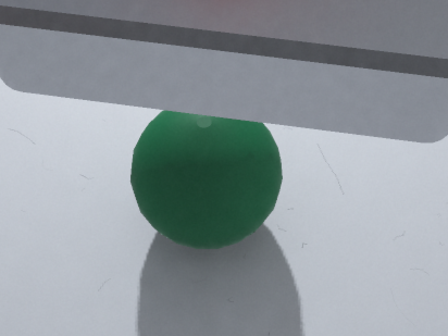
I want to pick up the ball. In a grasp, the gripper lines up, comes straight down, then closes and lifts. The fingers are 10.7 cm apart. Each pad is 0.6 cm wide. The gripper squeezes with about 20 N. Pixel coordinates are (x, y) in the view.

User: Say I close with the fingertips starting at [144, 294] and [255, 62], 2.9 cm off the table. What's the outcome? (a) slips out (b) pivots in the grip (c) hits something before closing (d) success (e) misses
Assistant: d
